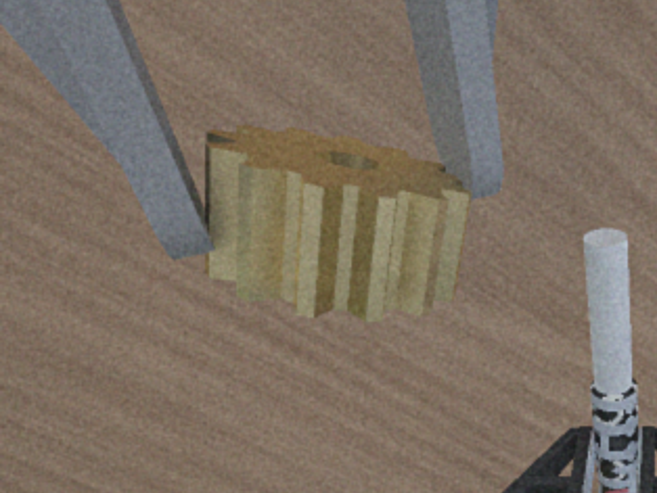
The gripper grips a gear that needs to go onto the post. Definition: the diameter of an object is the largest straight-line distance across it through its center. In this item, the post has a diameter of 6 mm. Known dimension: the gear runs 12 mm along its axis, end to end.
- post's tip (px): [605, 237]
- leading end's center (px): [340, 273]
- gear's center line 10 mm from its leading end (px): [348, 181]
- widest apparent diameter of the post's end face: 44 px
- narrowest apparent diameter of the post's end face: 17 px
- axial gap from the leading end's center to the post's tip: 4.4 mm
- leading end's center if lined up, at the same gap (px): [603, 206]
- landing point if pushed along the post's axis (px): [351, 309]
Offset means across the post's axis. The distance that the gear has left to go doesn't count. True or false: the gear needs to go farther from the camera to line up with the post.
True
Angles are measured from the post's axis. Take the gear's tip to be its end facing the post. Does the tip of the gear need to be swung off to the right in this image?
Yes.
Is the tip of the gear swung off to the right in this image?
No.
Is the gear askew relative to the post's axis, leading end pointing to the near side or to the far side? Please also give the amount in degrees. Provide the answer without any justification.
5° to the near side
